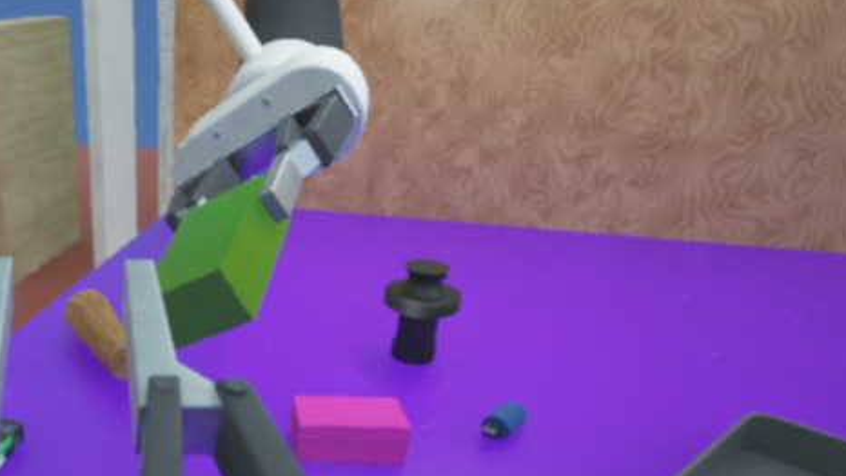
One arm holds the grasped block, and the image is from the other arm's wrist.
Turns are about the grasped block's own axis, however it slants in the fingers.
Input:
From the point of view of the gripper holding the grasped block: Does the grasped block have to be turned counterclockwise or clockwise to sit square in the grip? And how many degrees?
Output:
3° clockwise
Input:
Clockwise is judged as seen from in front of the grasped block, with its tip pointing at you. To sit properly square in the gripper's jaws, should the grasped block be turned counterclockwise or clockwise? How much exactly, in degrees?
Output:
3° counterclockwise
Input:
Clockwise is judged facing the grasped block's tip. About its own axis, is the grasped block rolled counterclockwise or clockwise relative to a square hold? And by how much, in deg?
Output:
3° clockwise
